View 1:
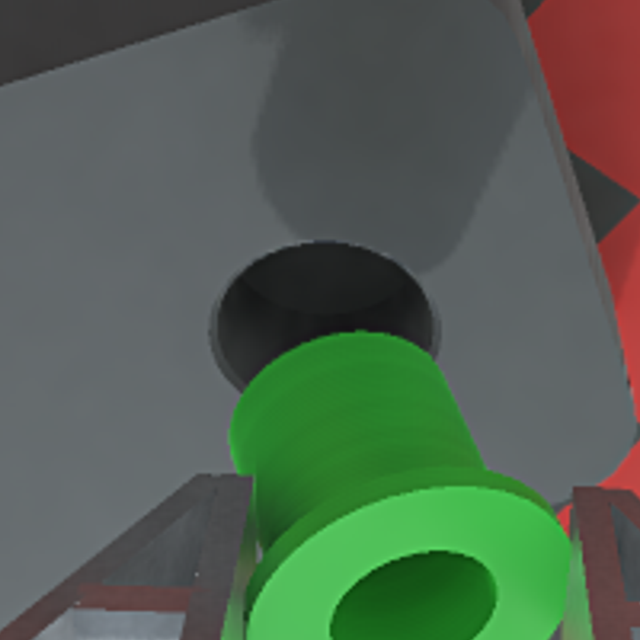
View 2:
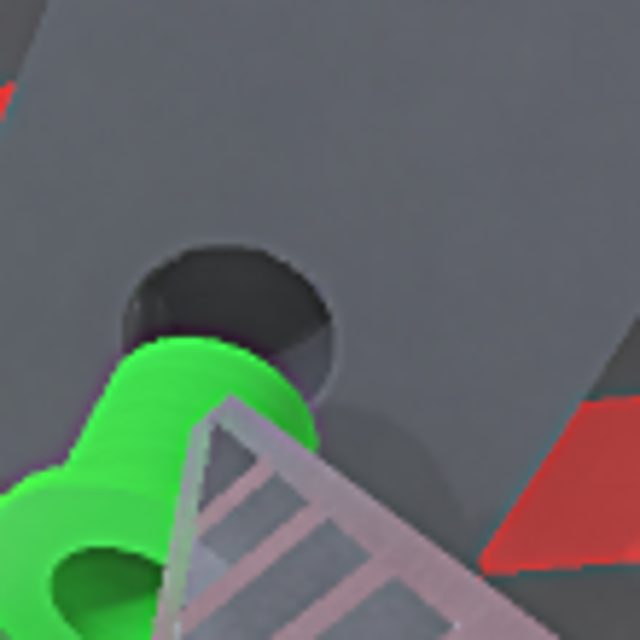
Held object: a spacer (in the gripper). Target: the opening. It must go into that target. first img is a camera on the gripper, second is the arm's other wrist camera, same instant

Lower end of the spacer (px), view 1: (340, 421)
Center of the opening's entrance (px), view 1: (325, 335)
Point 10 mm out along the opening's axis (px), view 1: (325, 414)
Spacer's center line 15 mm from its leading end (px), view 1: (392, 557)
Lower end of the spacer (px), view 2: (210, 425)
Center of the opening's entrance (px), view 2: (231, 344)
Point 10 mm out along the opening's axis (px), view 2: (217, 403)
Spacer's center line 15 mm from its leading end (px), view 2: (152, 554)
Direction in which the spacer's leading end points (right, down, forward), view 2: [0.29, -0.65, 0.70]
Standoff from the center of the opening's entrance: 11.5 mm
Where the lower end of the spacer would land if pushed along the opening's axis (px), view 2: (226, 356)
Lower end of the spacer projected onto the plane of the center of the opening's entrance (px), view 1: (339, 329)

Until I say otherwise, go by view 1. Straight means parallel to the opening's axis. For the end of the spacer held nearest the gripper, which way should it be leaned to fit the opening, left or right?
left

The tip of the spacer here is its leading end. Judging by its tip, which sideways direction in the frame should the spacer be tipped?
Right

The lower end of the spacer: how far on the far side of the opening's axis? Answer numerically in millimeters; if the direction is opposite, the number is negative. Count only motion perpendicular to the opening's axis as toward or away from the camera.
-0.6

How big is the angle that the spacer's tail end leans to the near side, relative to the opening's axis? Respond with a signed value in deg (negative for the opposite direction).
0

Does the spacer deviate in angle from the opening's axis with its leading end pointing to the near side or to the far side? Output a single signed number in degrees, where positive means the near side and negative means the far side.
0

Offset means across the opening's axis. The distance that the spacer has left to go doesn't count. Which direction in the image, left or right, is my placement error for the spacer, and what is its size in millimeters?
Right, 1.1 mm

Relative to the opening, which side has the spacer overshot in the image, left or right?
Right
